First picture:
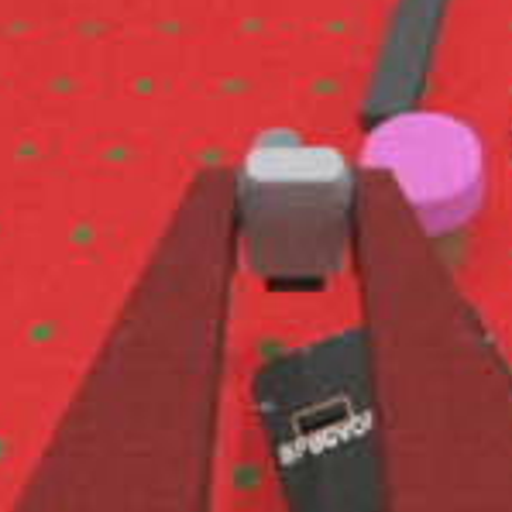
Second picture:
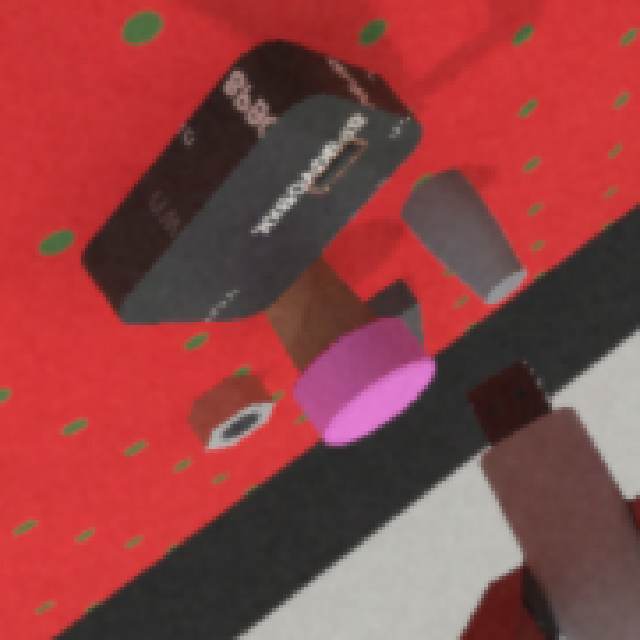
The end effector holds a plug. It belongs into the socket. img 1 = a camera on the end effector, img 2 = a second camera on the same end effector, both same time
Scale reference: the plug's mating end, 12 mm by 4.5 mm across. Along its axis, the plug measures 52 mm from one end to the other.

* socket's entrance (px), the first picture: (323, 417)
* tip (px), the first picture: (294, 282)
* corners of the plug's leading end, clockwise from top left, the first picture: (264, 271), (323, 271), (324, 293), (264, 293)
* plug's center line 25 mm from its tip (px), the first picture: (294, 232)
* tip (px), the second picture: (498, 379)
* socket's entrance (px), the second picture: (335, 166)
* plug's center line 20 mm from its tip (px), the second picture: (547, 474)
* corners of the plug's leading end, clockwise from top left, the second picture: (464, 392), (523, 357), (531, 366), (473, 401)
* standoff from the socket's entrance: 51.2 mm
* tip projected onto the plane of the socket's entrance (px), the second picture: (333, 169)
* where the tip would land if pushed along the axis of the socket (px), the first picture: (326, 416)
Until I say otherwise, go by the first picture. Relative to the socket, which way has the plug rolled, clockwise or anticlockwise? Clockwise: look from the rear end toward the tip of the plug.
clockwise
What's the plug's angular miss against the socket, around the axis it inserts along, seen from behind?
19 degrees clockwise
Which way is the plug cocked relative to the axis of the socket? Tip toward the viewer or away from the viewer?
away
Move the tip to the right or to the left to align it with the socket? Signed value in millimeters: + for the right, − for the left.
-0.8
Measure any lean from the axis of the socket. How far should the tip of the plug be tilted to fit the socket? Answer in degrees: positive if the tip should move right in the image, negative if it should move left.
+5°
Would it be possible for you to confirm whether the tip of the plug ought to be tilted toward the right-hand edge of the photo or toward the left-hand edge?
It ought to be tilted toward the right-hand edge.
